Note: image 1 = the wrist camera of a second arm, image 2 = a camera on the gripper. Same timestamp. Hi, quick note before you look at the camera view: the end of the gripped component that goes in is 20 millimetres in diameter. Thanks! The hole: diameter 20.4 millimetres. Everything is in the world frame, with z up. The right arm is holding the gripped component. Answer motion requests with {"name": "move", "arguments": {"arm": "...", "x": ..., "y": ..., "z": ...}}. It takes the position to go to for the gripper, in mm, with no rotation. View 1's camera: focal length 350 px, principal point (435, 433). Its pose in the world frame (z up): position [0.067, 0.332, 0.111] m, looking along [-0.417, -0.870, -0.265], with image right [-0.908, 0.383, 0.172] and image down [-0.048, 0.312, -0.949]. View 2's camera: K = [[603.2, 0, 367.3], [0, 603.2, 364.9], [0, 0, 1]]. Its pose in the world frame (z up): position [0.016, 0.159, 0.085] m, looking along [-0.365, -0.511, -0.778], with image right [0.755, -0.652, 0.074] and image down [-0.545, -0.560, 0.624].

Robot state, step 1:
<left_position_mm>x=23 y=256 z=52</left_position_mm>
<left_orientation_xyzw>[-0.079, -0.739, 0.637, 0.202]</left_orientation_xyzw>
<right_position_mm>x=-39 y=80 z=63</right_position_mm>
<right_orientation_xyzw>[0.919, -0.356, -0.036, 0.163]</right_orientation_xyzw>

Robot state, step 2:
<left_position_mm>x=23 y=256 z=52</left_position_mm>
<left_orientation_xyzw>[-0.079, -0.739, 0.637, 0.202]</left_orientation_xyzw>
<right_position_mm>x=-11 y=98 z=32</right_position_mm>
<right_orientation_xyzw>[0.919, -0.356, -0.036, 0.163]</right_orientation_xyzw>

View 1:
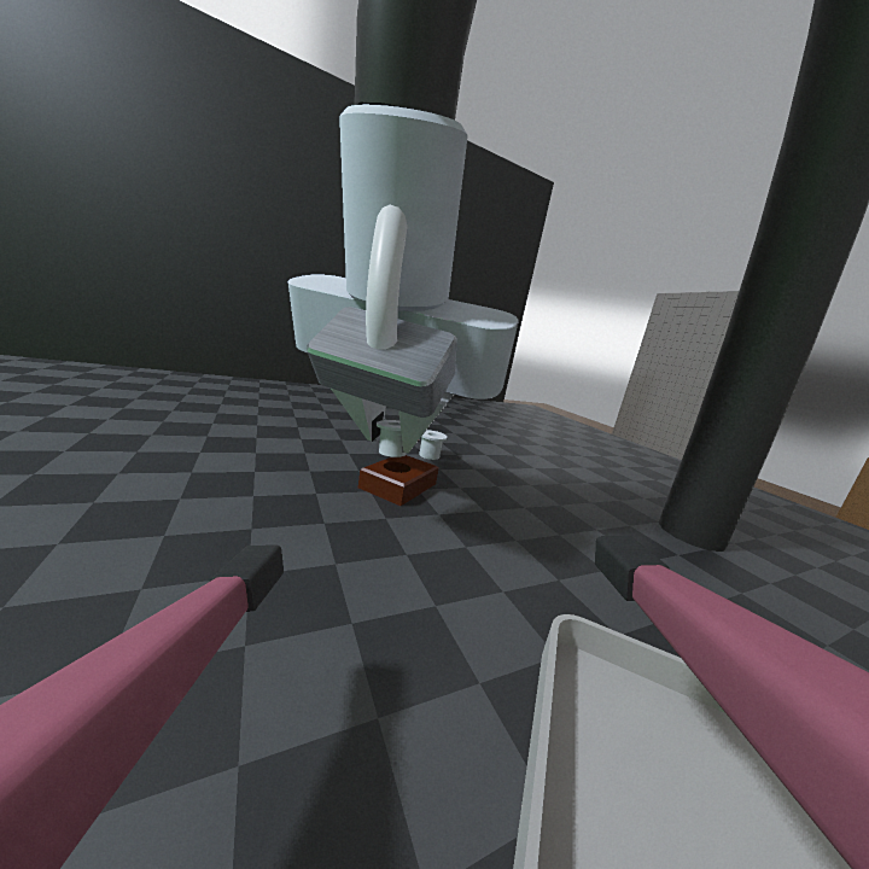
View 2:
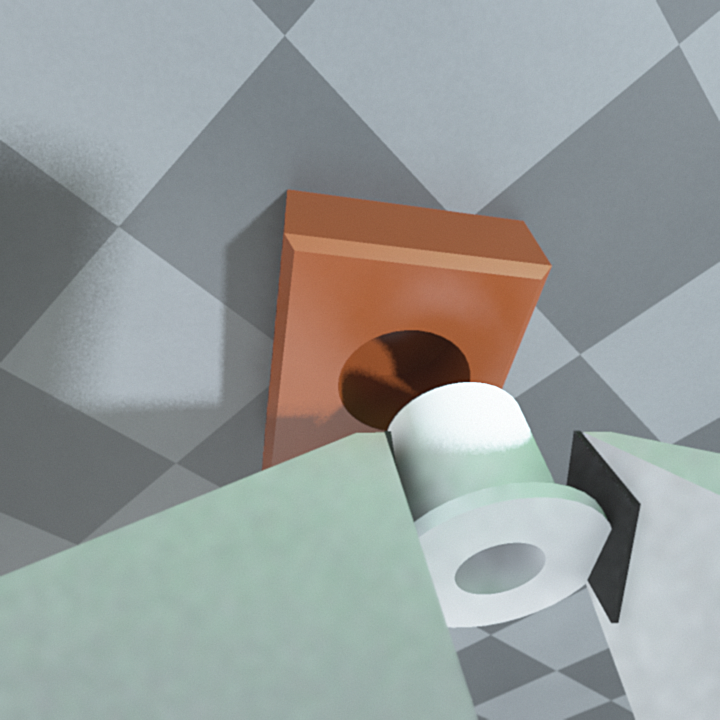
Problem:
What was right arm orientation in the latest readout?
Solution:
[0.919, -0.356, -0.036, 0.163]
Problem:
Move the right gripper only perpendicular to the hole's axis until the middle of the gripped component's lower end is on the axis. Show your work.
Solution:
Now at x=-11 y=98 z=32
Move by x=-3 y=6 z=0
x: -11 - 3 = -14
y: 98 + 6 = 104
z: 32 + 0 = 32
Answer: {"name": "move", "arguments": {"arm": "right", "x": -14, "y": 104, "z": 32}}
